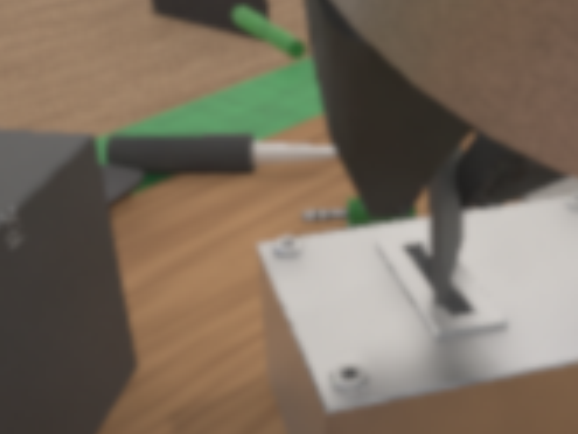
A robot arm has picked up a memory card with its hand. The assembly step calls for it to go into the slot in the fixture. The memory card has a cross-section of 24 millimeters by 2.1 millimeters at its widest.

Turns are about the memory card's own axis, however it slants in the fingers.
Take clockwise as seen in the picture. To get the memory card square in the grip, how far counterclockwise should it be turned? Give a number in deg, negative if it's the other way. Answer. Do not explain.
31.9

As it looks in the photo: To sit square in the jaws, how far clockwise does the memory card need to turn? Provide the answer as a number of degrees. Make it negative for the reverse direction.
-31.9

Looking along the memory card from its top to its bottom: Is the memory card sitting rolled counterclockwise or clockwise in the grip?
clockwise

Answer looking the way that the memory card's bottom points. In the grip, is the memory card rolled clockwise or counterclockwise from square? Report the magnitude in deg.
clockwise, 31.9 degrees
